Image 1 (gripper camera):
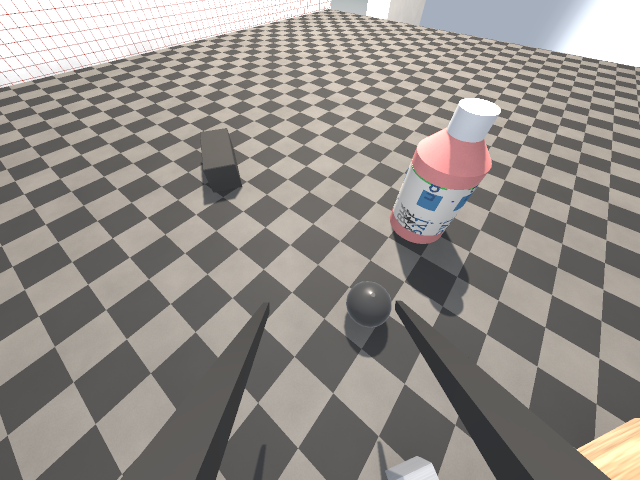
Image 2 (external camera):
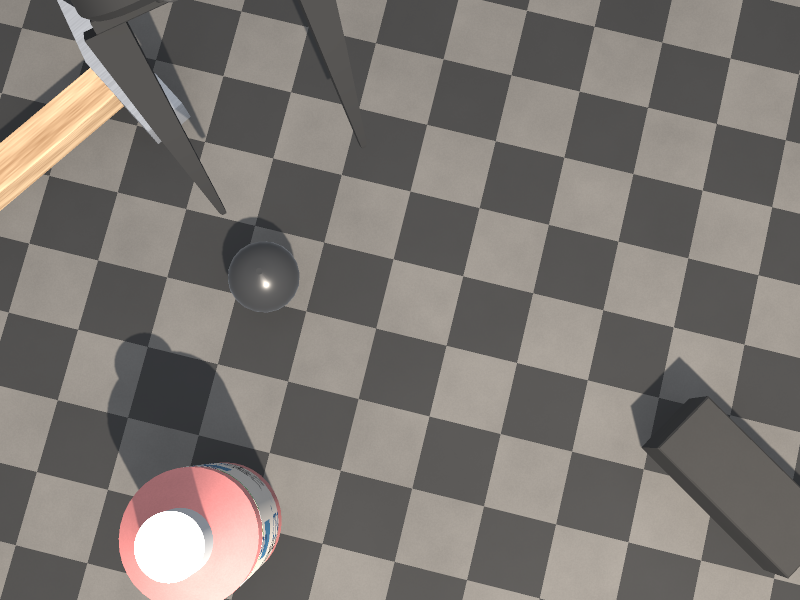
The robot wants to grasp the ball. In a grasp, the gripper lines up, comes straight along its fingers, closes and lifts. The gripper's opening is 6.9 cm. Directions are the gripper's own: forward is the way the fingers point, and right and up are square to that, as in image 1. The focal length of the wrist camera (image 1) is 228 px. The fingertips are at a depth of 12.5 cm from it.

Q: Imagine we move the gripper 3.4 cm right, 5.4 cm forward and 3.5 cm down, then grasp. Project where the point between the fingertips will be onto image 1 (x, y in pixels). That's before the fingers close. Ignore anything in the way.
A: (368, 308)

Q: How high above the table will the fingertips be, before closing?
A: 1.8 cm

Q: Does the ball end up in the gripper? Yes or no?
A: Yes

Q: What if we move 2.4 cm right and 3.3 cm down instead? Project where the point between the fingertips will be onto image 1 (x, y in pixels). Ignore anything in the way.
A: (373, 355)

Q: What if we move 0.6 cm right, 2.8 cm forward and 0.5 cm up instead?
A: (338, 276)
